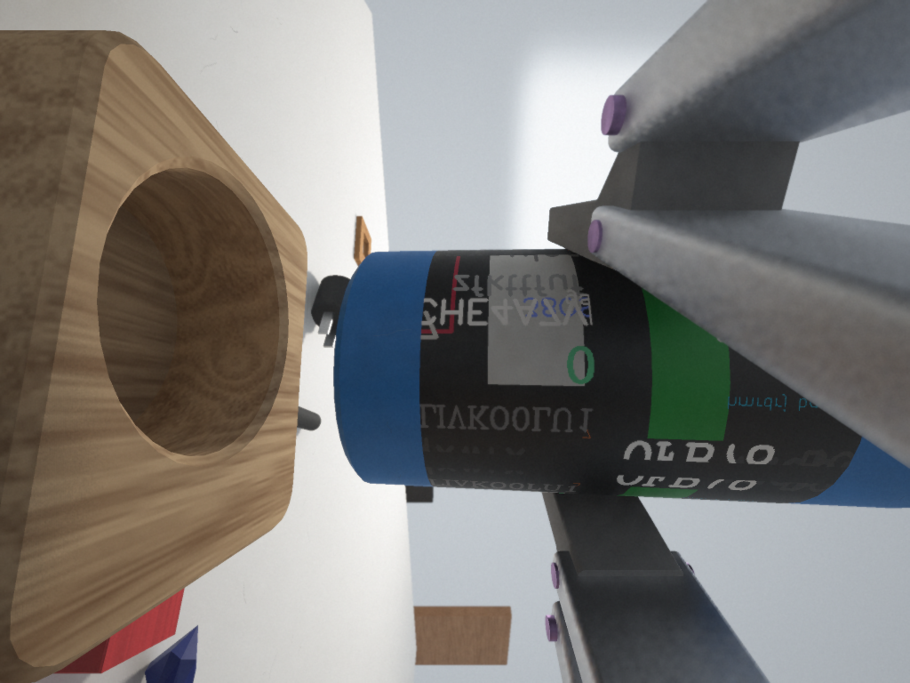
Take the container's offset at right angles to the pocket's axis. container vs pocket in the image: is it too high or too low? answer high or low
low
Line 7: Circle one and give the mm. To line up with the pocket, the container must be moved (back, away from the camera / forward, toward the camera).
Forward, toward the camera, 7.4 mm
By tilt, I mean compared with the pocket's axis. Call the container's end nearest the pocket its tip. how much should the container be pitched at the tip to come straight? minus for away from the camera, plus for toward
+6°
